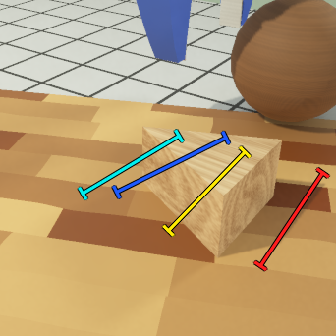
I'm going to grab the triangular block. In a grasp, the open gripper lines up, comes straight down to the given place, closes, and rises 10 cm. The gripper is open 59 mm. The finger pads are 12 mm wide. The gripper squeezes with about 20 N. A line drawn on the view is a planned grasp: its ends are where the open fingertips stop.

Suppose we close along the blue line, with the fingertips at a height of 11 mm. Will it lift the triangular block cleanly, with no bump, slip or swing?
Yes
